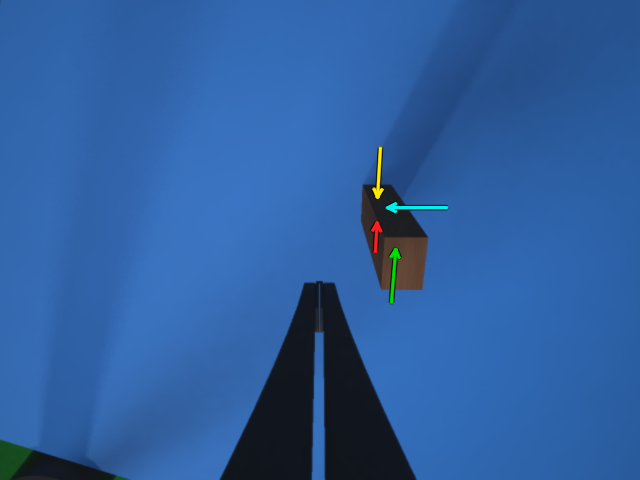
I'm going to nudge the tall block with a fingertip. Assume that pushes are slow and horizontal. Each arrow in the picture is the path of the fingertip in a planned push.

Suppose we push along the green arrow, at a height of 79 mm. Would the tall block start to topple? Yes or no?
Yes
